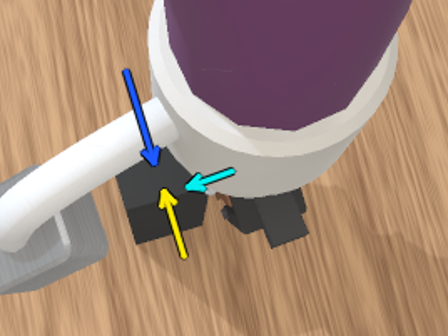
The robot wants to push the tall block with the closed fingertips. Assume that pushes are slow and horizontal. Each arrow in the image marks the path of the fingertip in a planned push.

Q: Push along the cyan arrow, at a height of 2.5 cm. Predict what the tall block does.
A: It slides along with almost no turn.
